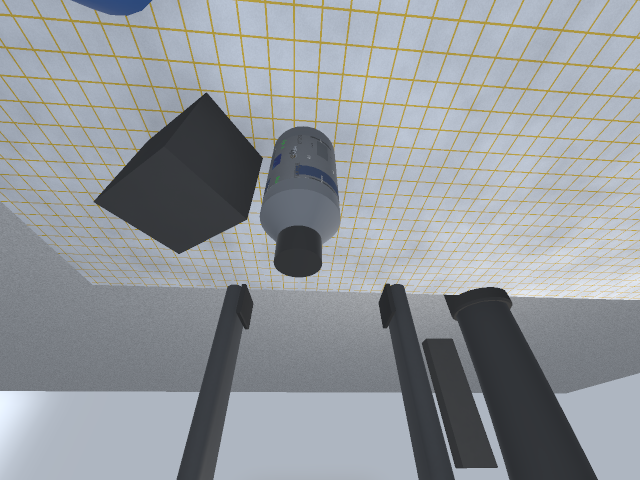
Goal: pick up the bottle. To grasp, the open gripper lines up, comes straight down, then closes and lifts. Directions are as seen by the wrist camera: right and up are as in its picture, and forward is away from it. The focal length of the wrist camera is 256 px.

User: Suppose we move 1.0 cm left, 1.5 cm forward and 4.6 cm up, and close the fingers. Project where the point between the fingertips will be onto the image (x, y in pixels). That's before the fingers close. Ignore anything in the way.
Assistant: (298, 206)

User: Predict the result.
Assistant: It slips out as the fingers close.

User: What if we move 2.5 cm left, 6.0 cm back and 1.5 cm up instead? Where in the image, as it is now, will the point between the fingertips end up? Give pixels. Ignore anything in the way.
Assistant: (224, 283)

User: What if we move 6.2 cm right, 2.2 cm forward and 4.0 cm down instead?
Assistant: (419, 352)
